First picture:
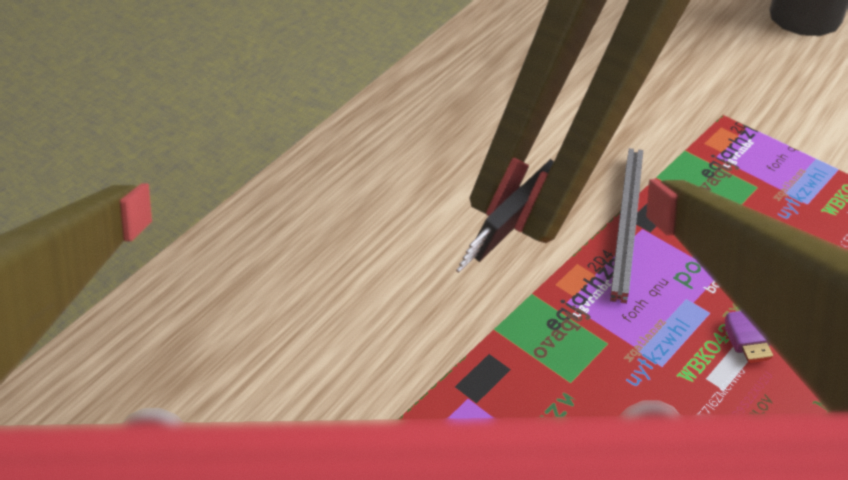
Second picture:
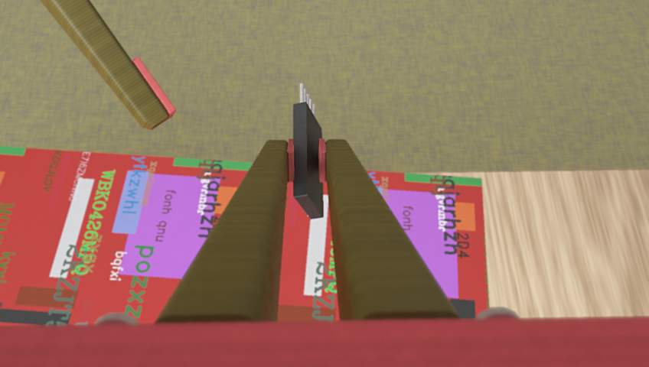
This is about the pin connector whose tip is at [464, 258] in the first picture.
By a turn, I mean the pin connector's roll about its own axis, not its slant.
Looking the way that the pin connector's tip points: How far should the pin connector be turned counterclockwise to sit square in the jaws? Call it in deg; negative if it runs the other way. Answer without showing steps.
-18

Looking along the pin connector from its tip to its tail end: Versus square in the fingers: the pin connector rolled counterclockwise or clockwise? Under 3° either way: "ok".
Clockwise

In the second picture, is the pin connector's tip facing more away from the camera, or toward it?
Away
